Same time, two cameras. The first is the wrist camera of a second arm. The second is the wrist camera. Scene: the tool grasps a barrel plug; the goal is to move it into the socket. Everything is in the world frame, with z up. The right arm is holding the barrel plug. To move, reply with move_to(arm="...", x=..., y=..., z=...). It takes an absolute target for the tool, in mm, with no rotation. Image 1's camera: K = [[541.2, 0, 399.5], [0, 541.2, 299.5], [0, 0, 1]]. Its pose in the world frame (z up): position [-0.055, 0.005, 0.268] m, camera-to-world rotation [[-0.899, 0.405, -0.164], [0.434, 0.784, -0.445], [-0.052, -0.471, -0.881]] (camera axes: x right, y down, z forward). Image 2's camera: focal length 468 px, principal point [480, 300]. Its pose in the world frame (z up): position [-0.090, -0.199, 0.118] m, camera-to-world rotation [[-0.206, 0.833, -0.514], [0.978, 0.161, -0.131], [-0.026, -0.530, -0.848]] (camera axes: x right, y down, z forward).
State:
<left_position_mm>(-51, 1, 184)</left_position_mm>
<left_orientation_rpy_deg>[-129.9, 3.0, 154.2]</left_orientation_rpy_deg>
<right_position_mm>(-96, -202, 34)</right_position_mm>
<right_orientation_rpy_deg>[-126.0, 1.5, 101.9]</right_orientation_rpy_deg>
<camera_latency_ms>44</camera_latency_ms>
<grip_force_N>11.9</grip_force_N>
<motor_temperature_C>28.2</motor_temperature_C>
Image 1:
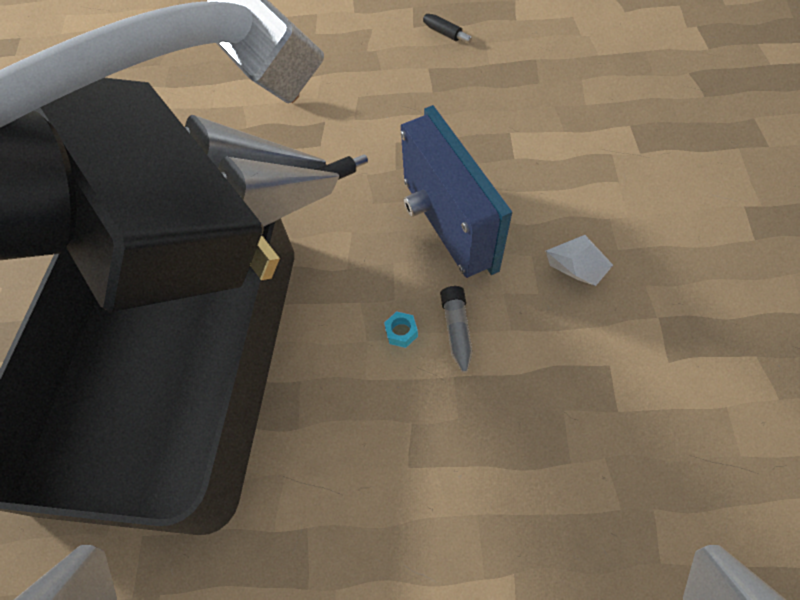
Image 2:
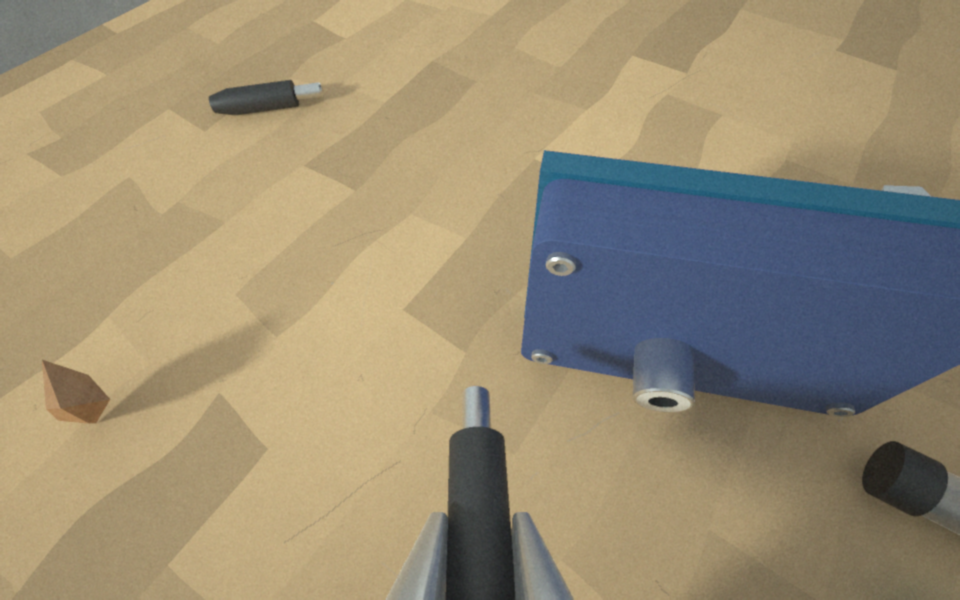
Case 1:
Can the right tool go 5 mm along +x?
move_to(arm="right", x=-91, y=-202, z=34)
